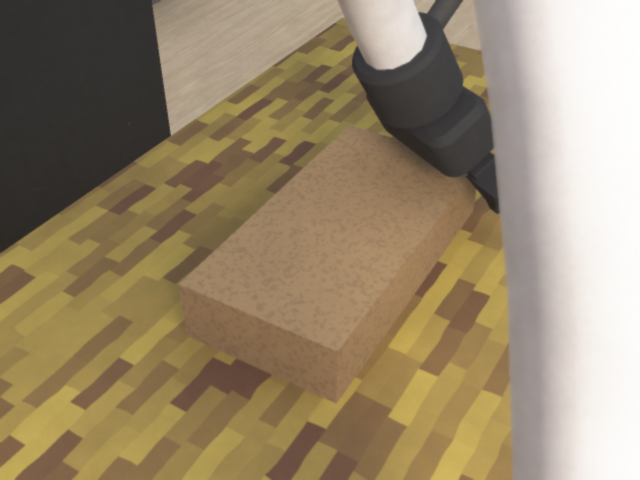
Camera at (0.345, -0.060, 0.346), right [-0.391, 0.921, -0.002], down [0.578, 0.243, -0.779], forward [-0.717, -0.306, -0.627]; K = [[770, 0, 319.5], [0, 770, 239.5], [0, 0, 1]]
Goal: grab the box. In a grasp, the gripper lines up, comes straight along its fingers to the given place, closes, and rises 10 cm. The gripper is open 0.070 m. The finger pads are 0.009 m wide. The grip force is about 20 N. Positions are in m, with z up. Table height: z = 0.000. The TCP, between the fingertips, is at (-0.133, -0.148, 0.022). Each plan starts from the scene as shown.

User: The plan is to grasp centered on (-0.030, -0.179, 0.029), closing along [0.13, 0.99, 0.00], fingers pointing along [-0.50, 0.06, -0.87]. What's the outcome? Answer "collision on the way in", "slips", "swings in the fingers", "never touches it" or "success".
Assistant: collision on the way in

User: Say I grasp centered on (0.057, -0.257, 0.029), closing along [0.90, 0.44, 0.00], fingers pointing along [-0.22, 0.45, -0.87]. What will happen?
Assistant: It slips out as the fingers close.
